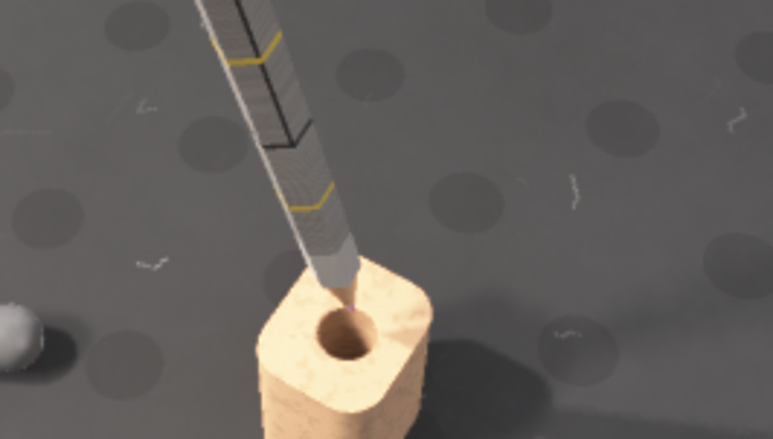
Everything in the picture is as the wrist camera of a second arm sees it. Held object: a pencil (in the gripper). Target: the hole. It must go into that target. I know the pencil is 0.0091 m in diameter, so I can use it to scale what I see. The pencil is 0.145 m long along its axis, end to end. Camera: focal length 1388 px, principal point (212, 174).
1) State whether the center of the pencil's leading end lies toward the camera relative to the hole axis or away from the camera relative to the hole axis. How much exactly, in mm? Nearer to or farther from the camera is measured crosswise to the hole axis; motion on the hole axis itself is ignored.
1 mm toward
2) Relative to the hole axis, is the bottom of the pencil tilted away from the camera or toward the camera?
away
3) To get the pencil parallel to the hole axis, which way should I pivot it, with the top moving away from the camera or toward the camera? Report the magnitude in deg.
6° away
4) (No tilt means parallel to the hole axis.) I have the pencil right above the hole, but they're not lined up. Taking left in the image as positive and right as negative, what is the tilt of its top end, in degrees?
10°
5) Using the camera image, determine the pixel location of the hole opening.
(347, 332)
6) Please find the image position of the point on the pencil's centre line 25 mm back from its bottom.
(329, 250)
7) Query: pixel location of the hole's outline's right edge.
(378, 333)
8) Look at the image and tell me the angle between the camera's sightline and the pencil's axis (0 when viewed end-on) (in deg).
25
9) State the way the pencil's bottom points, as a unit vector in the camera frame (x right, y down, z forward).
[0.24, 0.48, 0.85]
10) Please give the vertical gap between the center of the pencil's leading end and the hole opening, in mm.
10
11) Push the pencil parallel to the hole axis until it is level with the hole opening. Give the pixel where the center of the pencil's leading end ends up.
(351, 335)
